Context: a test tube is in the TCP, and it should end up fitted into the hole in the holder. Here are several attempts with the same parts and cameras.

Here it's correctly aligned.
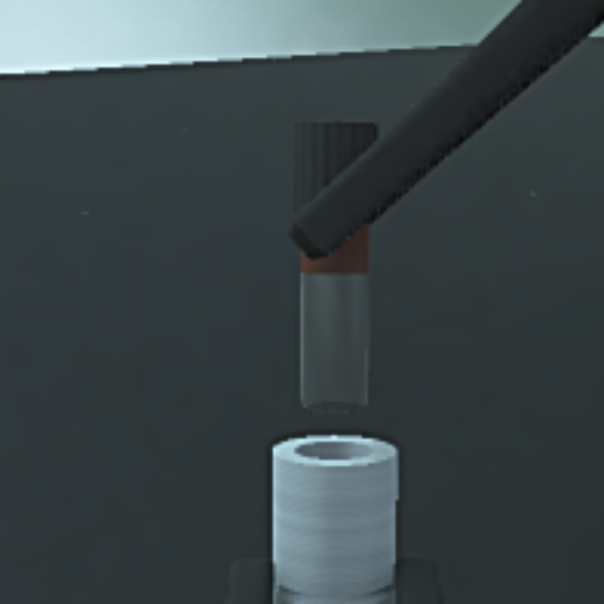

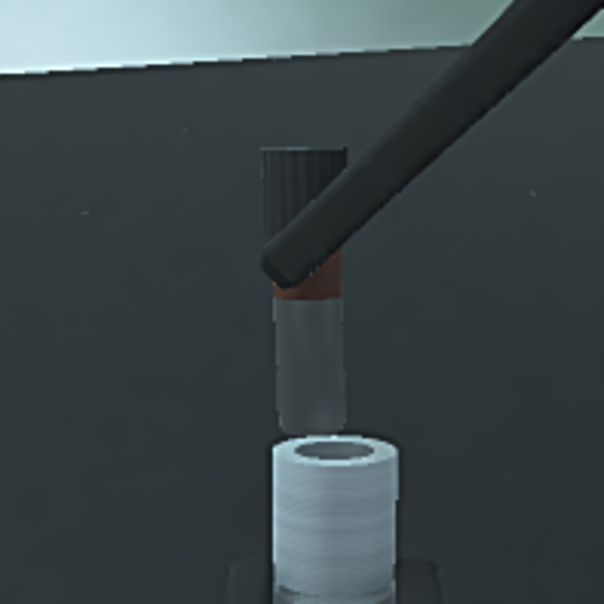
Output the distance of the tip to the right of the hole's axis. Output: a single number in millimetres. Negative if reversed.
-3.2
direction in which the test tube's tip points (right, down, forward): [0.02, 0.98, 0.20]

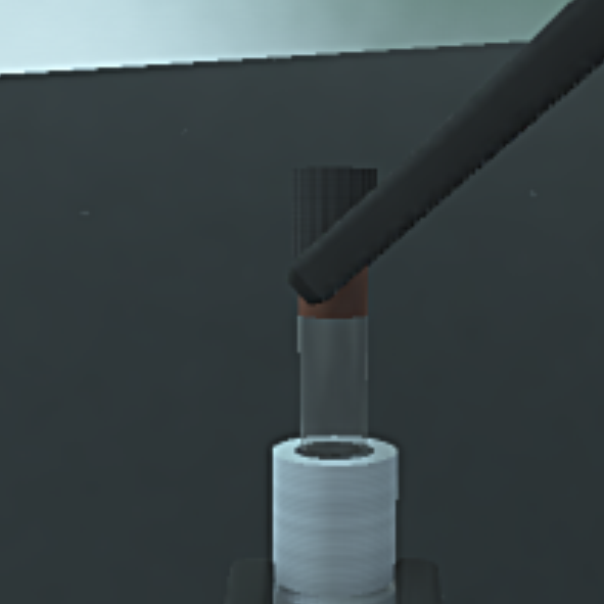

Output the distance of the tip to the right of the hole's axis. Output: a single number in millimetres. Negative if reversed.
-0.2
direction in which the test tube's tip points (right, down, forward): [0.00, 0.99, 0.13]

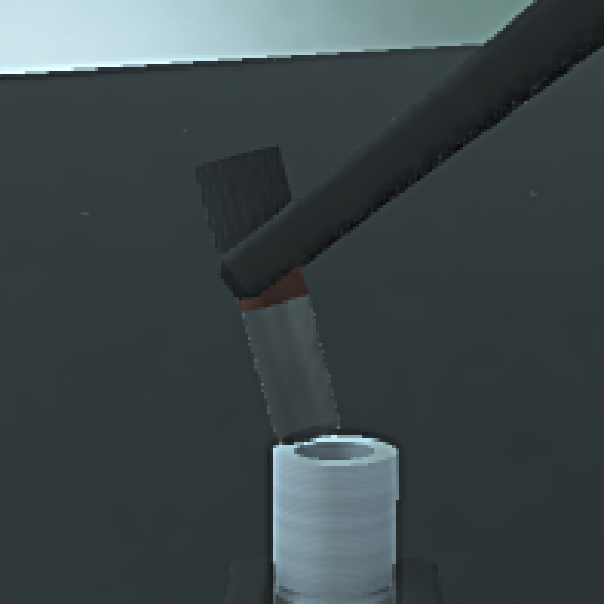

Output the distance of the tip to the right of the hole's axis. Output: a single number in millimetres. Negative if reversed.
-3.5
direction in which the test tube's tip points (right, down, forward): [0.25, 0.96, 0.14]
